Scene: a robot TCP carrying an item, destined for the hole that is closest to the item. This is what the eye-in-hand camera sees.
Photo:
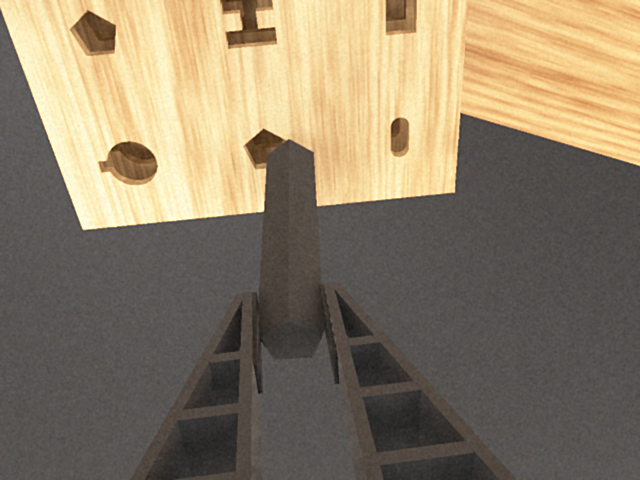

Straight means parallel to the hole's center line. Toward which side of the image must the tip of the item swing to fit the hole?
Left
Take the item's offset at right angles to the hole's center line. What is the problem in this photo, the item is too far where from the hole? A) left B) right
B
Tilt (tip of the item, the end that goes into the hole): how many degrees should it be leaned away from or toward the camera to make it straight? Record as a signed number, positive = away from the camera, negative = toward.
5.2°
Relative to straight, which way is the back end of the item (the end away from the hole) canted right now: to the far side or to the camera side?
Far side
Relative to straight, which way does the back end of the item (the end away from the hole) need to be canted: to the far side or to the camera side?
Camera side
